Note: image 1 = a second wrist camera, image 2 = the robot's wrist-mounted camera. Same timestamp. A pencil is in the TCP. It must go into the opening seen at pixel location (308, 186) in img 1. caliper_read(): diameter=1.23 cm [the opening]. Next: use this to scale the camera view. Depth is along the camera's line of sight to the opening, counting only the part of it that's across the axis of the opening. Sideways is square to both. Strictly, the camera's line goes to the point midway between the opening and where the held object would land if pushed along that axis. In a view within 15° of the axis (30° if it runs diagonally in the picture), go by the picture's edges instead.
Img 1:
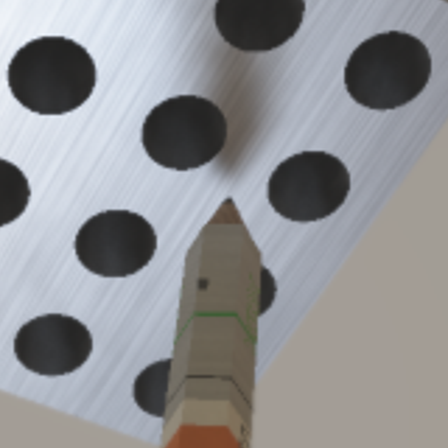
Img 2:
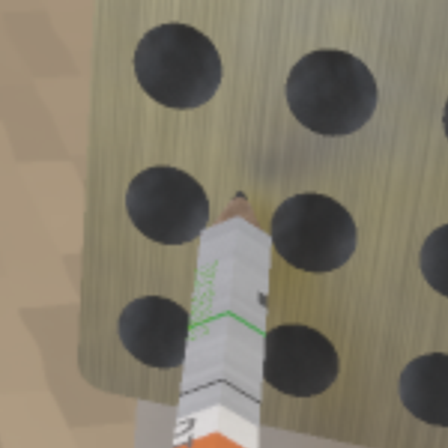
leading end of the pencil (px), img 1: (229, 200)
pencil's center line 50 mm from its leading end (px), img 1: (210, 392)
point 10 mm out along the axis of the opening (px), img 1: (319, 225)
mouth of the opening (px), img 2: (167, 205)
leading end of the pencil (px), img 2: (240, 194)
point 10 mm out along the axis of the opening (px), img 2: (147, 238)
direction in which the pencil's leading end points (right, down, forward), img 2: [0.10, -0.57, 0.82]
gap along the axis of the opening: 3.0 mm
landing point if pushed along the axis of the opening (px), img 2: (245, 184)
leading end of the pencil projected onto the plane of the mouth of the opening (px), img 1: (226, 188)

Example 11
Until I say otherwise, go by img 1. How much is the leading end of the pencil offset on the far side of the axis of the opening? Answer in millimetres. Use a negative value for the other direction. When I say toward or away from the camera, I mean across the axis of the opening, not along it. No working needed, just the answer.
-3.3

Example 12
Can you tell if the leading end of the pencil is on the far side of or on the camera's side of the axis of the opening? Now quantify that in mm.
camera's side, 3.3 mm

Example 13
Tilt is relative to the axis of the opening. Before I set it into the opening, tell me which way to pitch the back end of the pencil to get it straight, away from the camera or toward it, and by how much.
Away from the camera by 8°

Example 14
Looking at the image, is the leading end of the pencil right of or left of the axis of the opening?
left

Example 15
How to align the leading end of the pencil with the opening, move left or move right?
right

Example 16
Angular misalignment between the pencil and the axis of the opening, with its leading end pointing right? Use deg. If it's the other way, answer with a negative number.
+8

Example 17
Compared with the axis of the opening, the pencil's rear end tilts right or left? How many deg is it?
left, 8°

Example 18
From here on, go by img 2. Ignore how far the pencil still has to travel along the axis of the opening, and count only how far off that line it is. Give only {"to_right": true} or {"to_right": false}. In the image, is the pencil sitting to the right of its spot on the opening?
{"to_right": true}

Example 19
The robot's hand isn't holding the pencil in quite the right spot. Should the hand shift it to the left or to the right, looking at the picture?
It should shift it to the left.

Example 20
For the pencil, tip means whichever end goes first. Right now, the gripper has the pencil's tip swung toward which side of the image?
Left

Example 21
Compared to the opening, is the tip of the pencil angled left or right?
Left.
